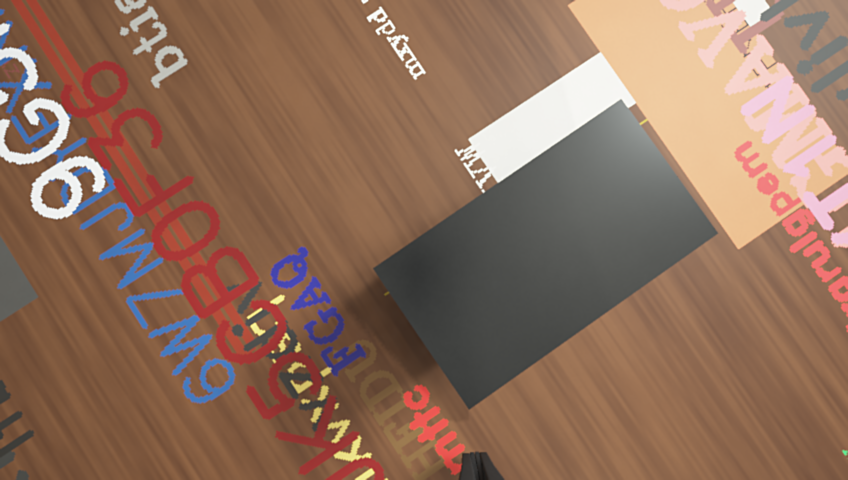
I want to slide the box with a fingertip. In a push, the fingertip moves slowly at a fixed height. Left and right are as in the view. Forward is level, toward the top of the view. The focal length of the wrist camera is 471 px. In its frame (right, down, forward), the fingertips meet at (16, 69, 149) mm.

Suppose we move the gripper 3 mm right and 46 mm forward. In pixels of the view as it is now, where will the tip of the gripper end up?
(481, 313)

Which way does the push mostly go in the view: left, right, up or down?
up

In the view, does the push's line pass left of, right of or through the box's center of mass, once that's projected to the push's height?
Left of it

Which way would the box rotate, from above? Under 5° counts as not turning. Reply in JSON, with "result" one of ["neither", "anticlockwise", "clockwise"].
{"result": "clockwise"}
